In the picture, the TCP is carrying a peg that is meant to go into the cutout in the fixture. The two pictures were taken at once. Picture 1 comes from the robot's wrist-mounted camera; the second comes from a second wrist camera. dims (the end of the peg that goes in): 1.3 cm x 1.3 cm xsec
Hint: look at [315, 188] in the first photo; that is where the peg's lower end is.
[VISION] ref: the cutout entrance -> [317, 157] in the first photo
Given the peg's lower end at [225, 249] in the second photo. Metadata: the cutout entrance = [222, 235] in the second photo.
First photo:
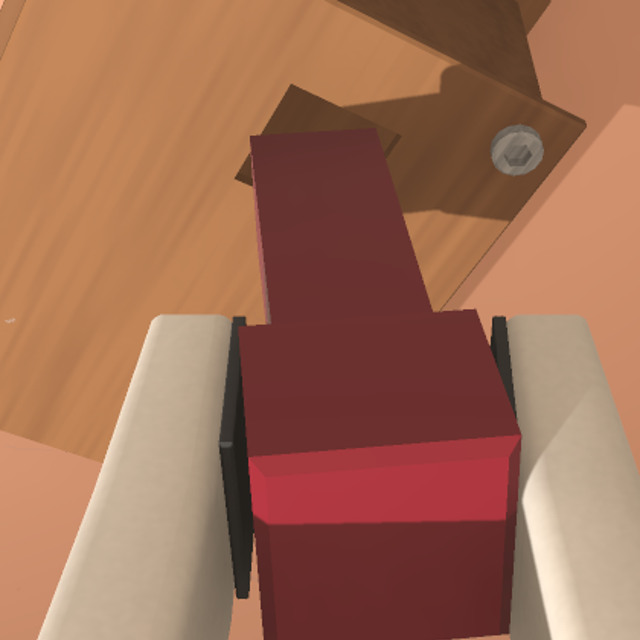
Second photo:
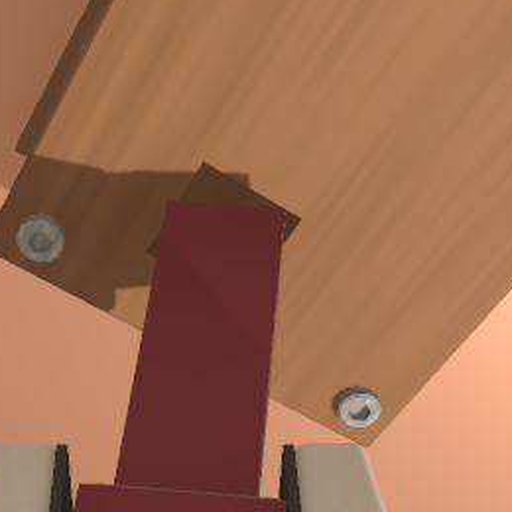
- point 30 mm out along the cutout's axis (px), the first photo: [325, 347]
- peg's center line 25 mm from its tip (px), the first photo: [338, 306]
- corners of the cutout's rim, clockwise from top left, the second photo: [203, 161], [302, 218], [240, 304], [145, 252]
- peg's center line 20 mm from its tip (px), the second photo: [207, 376]
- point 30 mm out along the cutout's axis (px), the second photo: [215, 385]
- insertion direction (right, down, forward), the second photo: [0.05, -0.69, 0.72]
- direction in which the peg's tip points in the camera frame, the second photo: [0.12, -0.81, 0.57]
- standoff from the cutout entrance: 5 mm
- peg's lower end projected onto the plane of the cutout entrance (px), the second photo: [226, 230]
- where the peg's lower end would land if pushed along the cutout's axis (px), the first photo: [314, 163]

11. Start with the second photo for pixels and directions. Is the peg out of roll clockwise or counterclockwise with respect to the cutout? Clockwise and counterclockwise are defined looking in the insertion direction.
counterclockwise

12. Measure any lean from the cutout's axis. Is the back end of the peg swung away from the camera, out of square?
Yes

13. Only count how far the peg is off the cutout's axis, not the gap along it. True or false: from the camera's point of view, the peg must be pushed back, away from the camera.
True

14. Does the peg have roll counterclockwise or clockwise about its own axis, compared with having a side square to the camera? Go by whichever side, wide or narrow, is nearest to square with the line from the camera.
counterclockwise

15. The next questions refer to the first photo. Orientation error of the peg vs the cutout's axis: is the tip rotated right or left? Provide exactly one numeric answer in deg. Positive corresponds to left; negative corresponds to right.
3.8
